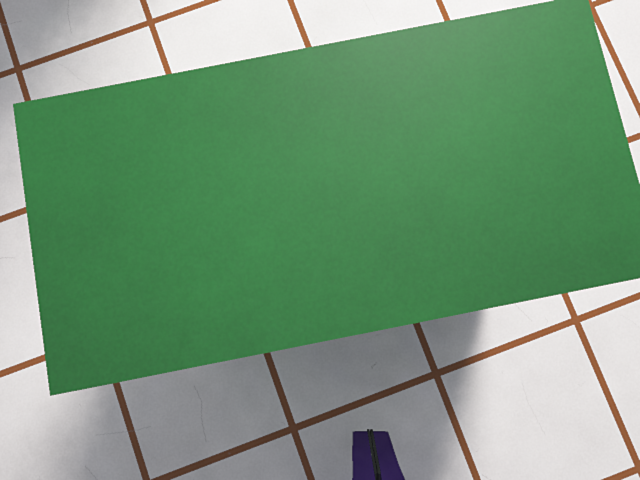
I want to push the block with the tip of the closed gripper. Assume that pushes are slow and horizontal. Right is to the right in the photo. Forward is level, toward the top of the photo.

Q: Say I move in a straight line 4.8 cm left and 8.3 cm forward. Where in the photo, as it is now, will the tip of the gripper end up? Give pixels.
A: (226, 186)

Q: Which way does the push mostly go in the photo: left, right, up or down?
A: up

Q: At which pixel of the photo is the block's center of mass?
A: (327, 216)

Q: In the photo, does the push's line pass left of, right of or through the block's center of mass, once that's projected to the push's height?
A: Left of it

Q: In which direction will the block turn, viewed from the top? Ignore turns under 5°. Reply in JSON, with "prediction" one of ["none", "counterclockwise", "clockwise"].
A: {"prediction": "clockwise"}
